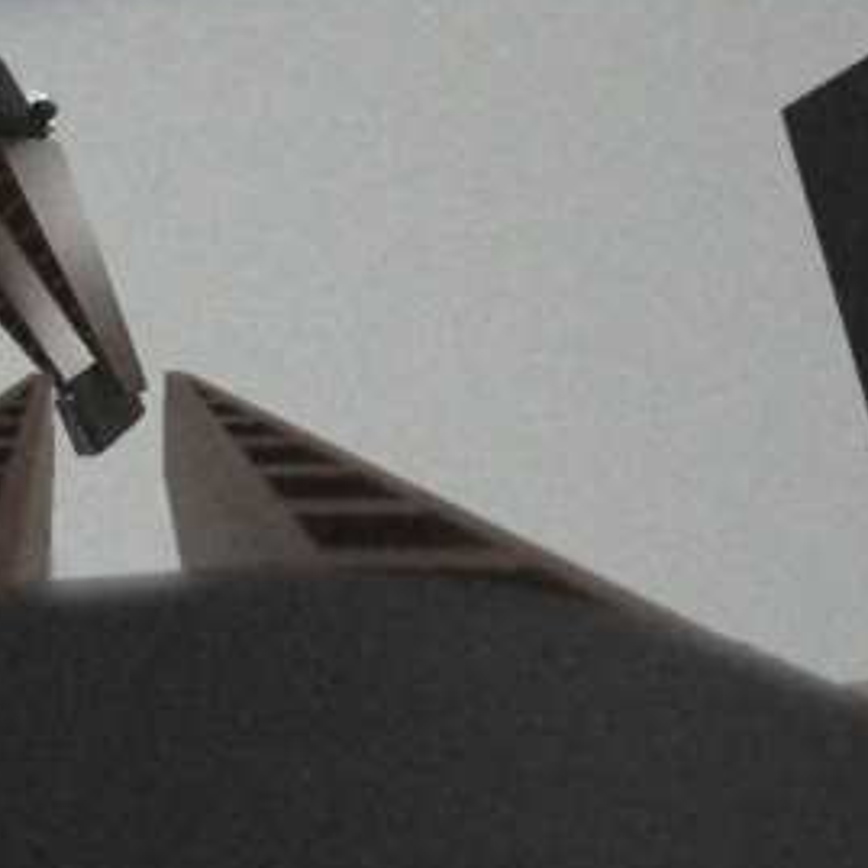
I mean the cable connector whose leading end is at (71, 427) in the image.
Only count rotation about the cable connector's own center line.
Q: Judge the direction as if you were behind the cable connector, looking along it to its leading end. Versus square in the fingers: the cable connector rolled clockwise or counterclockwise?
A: Counterclockwise
